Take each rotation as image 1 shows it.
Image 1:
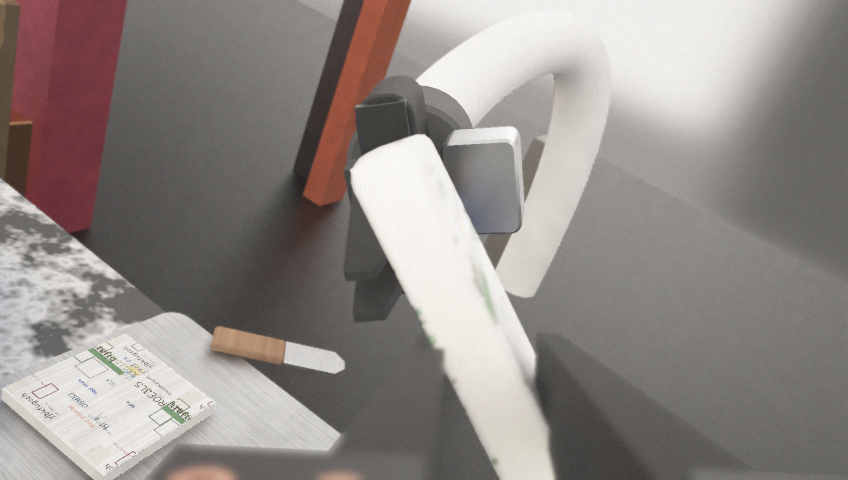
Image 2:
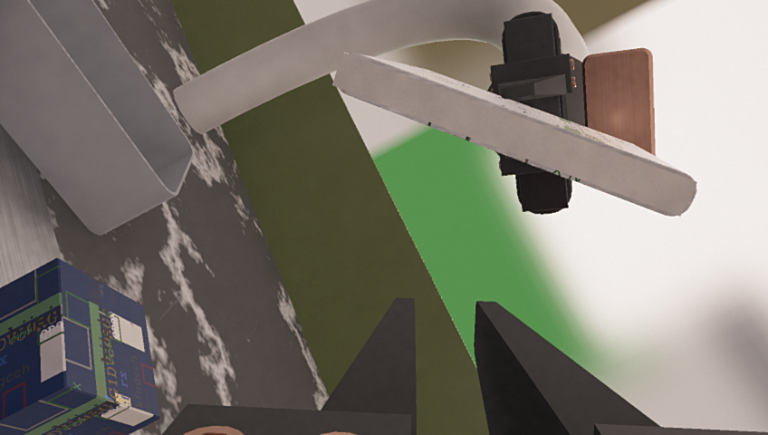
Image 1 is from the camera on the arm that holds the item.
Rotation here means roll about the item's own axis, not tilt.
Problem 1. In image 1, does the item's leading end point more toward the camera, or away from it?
away
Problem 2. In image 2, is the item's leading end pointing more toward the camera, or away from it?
toward
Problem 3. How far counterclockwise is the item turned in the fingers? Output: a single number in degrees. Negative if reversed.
28
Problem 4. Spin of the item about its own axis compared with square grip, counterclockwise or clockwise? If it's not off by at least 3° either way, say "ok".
counterclockwise
